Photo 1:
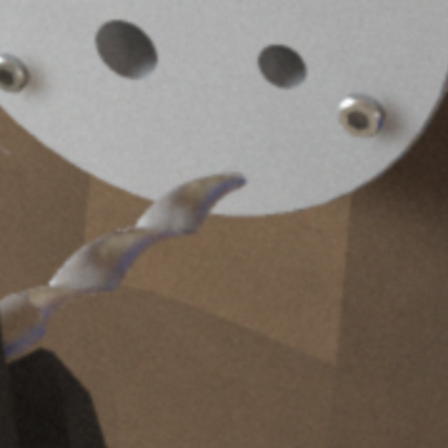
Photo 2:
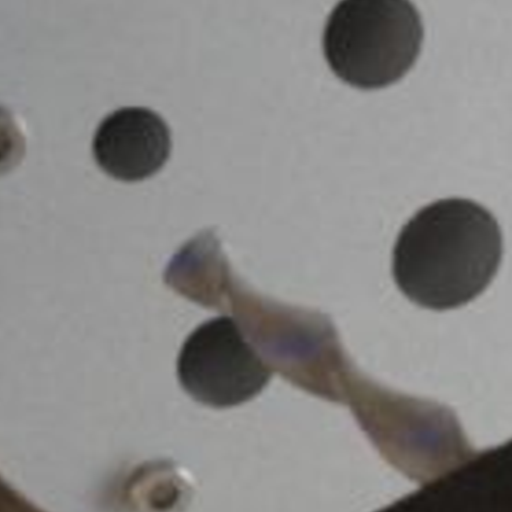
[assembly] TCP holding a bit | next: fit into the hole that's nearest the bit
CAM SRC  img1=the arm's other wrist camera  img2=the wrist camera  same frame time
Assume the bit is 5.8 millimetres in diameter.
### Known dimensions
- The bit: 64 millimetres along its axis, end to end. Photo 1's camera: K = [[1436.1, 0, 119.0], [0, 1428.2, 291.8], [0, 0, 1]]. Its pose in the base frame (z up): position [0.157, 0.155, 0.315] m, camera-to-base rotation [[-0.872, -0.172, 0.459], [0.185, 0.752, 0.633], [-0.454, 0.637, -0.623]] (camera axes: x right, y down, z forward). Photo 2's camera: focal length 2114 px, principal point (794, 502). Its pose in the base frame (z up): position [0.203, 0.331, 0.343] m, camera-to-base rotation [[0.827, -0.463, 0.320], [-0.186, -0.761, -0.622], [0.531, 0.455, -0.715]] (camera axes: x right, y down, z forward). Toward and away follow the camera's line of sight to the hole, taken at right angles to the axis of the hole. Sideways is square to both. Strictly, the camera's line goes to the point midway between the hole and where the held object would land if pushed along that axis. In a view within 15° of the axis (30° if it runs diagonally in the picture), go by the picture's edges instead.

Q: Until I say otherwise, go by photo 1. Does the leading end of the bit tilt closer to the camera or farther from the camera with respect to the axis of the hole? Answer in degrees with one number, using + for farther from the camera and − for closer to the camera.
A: +2
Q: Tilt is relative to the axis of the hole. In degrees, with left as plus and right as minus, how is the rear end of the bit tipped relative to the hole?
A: +15°
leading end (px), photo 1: (228, 181)
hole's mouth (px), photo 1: (282, 66)
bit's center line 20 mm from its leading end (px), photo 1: (120, 253)
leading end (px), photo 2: (190, 255)
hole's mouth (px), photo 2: (132, 144)
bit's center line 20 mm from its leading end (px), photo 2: (344, 376)
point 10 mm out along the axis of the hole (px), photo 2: (170, 185)
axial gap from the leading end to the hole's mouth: 23.6 mm
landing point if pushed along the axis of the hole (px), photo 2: (98, 151)
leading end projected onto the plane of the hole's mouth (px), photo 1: (303, 73)
